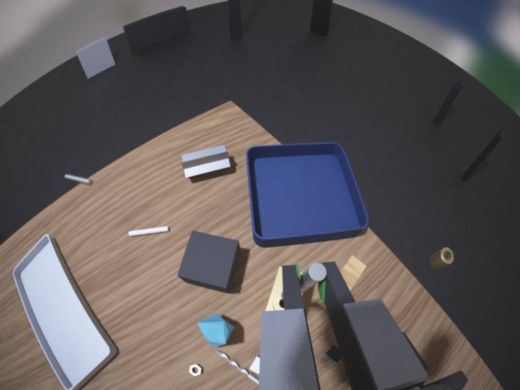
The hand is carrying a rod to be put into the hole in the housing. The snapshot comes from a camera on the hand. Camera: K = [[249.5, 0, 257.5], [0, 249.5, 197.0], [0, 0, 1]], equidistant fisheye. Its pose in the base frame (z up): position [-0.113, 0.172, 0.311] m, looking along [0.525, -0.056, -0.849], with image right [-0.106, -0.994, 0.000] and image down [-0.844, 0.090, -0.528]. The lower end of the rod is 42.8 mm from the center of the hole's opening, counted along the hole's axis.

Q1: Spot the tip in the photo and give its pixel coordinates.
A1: [287, 295]
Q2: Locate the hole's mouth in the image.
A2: [284, 303]
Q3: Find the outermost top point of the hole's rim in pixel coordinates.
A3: [284, 298]
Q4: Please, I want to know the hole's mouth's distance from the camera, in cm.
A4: 24.8 cm
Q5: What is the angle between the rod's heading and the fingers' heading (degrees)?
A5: 46°
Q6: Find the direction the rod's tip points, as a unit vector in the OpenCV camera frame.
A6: [-0.11, 0.52, 0.84]
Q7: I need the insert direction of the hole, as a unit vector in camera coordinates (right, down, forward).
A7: [0.00, 0.53, 0.85]
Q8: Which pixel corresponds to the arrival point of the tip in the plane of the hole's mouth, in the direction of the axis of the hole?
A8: [282, 302]
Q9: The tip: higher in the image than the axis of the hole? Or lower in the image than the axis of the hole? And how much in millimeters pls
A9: Higher, 0.9 mm
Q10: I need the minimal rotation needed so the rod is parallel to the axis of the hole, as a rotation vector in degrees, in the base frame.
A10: [-6, 1, 0]
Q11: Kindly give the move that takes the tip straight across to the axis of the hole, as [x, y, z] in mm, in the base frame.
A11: [-1.1, -1.8, 0.0]
